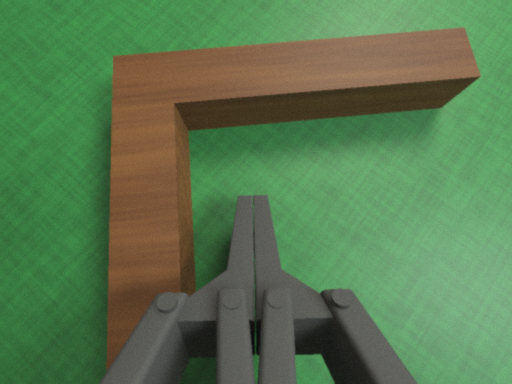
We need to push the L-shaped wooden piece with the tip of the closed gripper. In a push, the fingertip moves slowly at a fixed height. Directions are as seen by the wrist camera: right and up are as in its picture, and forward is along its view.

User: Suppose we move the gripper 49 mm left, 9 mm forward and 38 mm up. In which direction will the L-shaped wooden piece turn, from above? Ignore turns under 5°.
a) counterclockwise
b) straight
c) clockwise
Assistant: c
